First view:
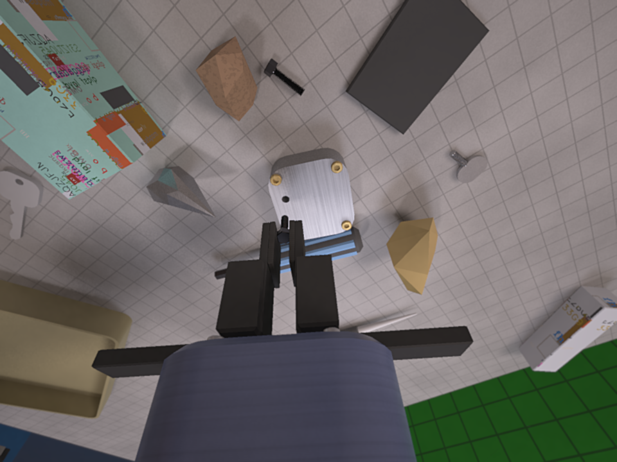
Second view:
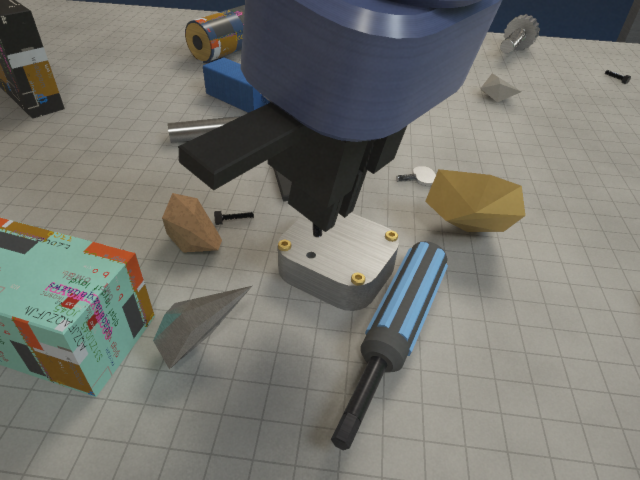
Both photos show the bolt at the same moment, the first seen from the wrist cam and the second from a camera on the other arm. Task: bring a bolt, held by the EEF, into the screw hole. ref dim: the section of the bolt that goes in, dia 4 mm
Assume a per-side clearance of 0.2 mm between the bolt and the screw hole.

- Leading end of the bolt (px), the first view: (284, 218)
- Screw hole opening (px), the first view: (285, 199)
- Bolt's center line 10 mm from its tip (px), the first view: (284, 227)
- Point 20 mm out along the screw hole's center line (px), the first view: (284, 219)
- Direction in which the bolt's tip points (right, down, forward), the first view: [-0.05, -0.49, 0.87]
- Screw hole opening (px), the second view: (311, 255)
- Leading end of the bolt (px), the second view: (317, 234)
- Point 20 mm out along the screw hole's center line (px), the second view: (312, 219)
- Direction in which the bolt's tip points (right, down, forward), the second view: [0.03, 0.80, 0.60]
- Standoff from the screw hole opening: 13.9 mm
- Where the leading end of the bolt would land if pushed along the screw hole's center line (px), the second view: (316, 258)
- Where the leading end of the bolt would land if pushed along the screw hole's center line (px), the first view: (285, 204)
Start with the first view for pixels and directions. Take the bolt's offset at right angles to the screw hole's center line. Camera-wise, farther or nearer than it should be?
Farther
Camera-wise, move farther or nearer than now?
Nearer
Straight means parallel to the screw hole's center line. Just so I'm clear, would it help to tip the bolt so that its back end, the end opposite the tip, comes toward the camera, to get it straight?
No
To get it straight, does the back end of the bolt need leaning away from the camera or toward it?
Away from the camera
